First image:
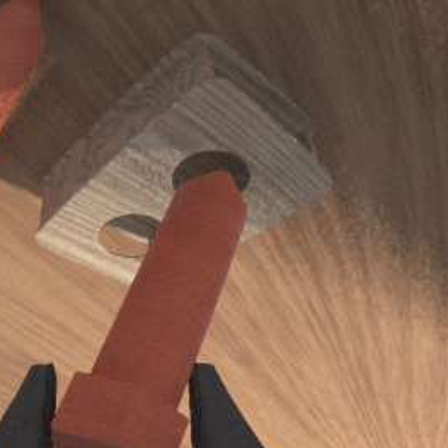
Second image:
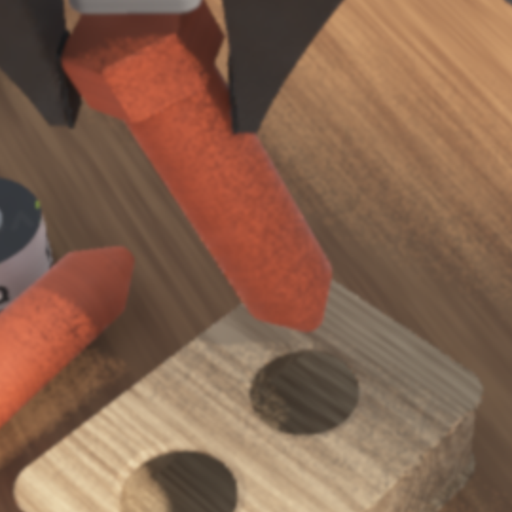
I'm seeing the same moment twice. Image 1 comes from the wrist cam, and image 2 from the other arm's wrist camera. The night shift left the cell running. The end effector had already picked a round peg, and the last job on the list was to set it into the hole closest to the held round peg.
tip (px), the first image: (222,178)
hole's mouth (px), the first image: (211,181)
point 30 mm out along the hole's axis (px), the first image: (223,265)
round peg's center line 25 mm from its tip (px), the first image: (193,247)
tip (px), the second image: (310,321)
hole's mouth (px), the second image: (304,388)
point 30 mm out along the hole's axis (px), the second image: (301,285)
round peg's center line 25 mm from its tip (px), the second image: (259,237)
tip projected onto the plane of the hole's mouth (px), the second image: (311,351)
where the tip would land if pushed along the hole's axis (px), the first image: (218,155)

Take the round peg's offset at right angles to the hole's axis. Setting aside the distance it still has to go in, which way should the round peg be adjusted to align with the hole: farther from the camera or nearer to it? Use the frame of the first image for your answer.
Farther

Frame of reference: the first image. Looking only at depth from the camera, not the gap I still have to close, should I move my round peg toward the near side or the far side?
Toward the far side.

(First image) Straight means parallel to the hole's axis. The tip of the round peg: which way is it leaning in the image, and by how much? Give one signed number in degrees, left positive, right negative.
-21.1°

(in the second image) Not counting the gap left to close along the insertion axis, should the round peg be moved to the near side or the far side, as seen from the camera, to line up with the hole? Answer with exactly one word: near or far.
near

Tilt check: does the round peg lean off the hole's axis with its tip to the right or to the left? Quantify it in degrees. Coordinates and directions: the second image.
21.7 deg right

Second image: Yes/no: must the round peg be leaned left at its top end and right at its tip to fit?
no
